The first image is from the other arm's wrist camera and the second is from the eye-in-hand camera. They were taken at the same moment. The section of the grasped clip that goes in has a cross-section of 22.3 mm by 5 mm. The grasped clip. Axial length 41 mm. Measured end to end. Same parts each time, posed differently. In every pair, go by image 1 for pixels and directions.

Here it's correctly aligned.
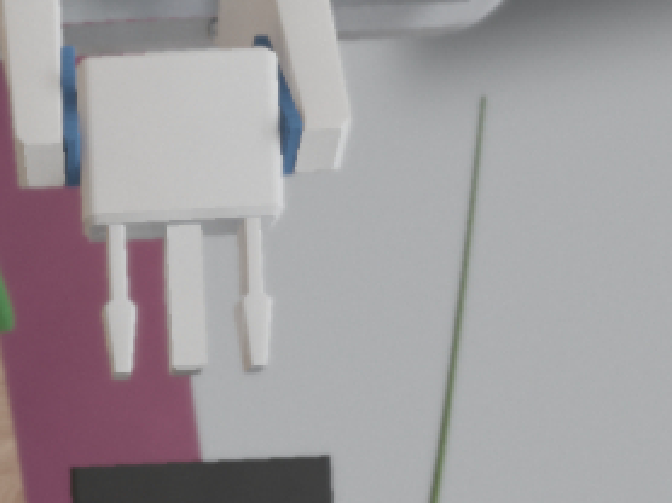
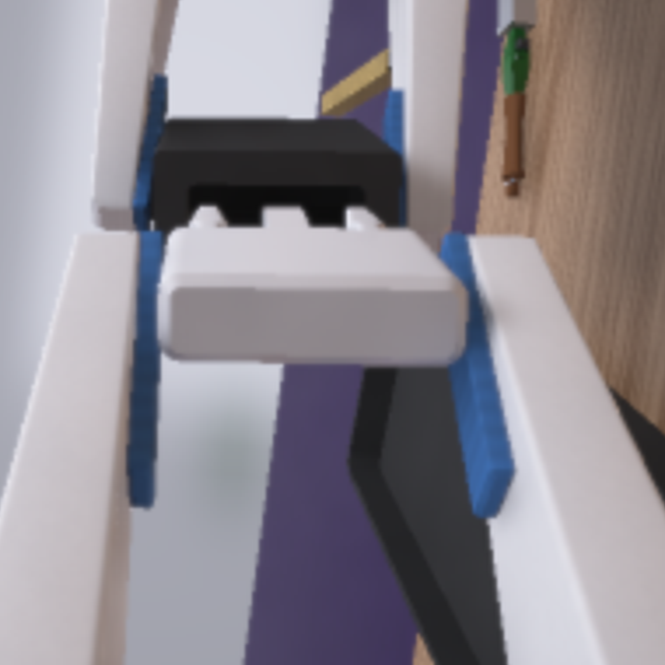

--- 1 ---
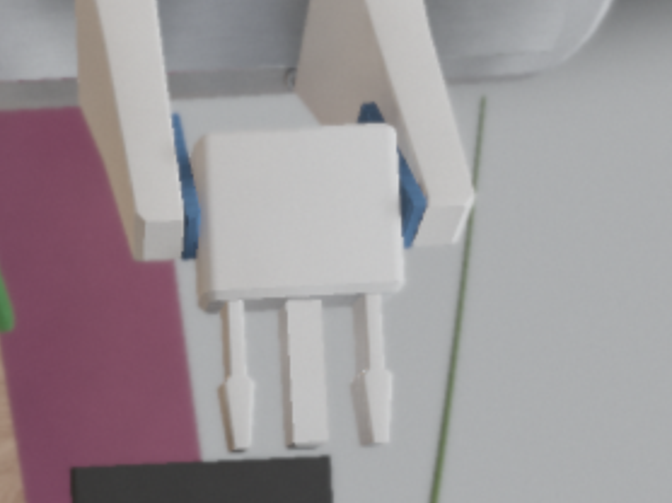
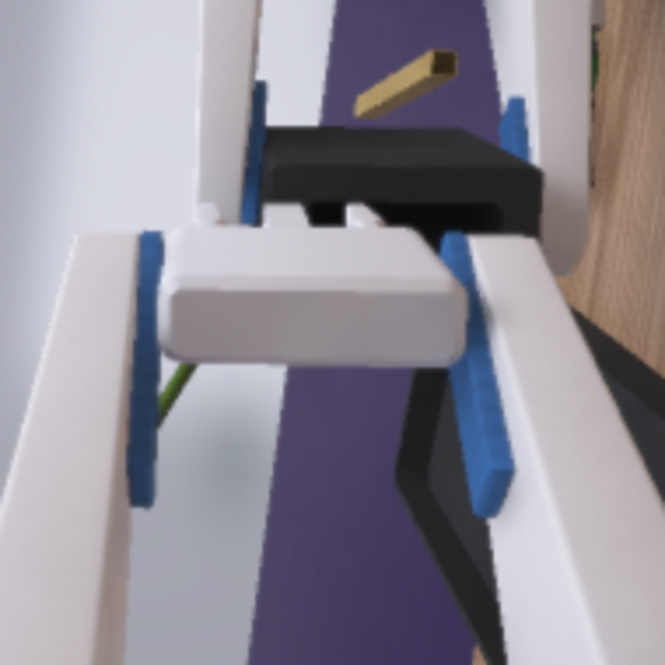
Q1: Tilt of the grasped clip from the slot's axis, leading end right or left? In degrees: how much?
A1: 0°
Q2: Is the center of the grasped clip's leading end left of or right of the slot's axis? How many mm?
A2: right, 14.8 mm
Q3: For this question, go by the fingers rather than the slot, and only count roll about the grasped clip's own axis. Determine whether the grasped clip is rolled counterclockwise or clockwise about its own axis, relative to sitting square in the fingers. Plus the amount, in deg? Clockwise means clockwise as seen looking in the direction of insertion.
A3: 0°
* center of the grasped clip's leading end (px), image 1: [306, 448]
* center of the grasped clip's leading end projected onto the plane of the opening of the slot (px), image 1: [306, 460]
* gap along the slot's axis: 1.6 mm

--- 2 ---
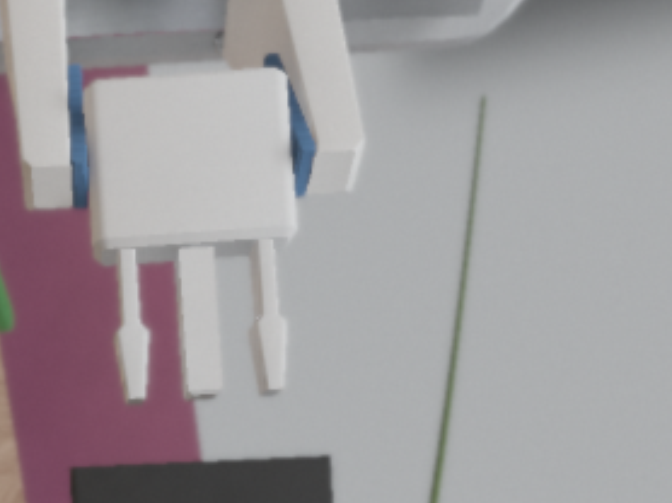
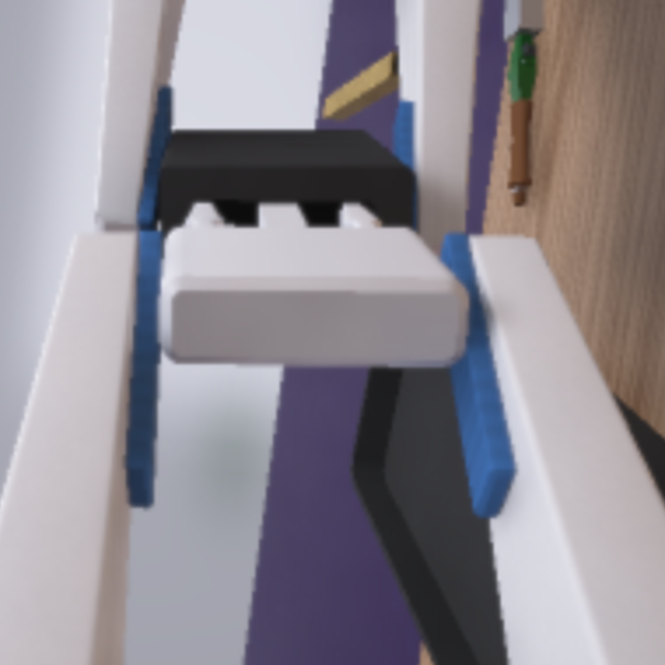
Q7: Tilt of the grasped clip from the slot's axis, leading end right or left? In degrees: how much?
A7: right, 1°
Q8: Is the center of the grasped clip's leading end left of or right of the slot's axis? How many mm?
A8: right, 1.8 mm
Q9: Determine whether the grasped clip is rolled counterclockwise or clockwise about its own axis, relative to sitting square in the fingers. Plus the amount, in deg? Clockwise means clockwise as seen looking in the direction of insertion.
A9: 0°
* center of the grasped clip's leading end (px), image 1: [203, 397]
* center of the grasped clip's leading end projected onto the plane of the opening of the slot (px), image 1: [206, 464]
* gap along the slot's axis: 8.8 mm

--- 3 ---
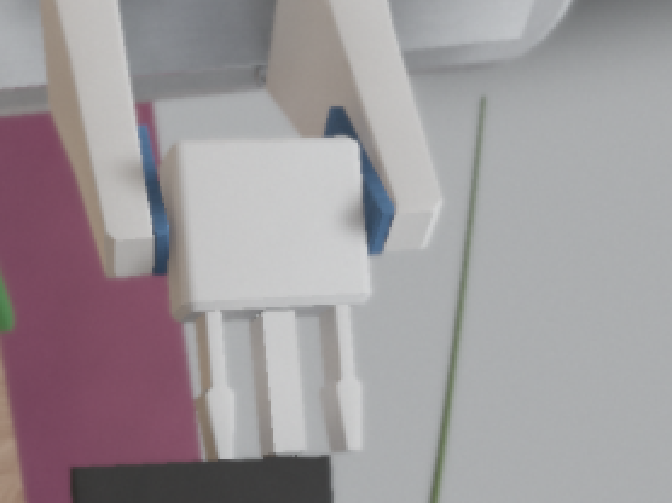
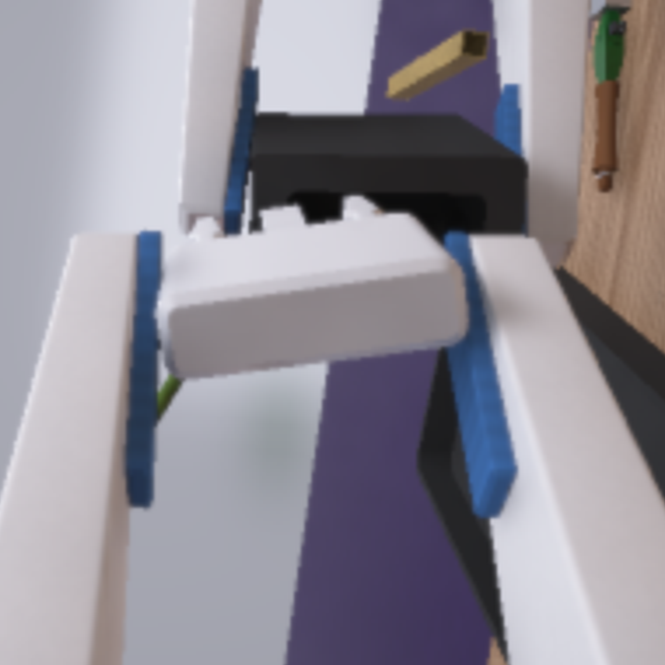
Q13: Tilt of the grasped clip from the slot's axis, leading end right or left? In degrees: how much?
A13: right, 2°
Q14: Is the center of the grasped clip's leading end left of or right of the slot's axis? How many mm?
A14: right, 11.9 mm
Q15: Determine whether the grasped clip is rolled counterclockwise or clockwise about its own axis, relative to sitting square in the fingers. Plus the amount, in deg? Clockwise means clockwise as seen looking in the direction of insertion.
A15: counterclockwise, 9°
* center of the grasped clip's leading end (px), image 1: [283, 456]
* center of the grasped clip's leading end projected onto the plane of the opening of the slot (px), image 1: [283, 462]
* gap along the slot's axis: 0.8 mm

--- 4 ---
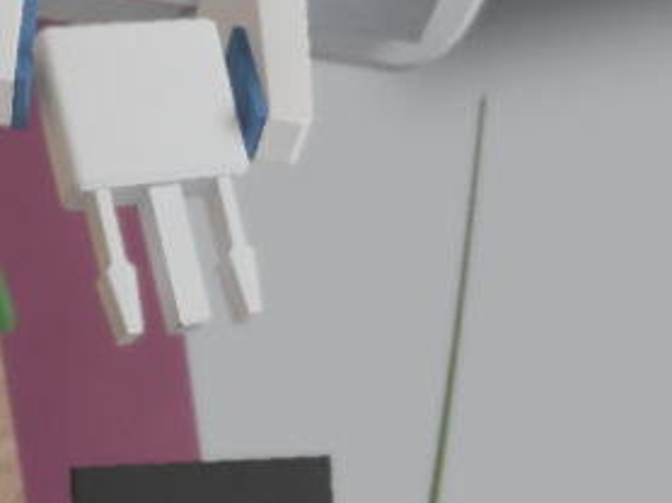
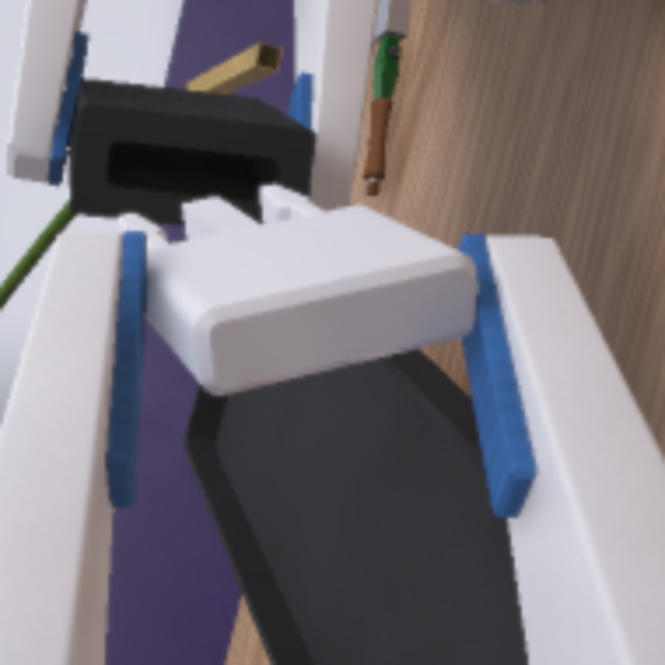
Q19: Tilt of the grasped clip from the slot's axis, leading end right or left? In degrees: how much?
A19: right, 10°
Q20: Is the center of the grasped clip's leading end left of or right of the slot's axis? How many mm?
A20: right, 0.5 mm
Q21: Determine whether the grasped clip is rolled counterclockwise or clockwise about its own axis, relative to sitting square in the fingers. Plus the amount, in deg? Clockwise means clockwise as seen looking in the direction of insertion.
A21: counterclockwise, 8°
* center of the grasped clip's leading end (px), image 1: [189, 328]
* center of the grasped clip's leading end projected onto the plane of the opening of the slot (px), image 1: [196, 467]
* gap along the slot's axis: 19.1 mm
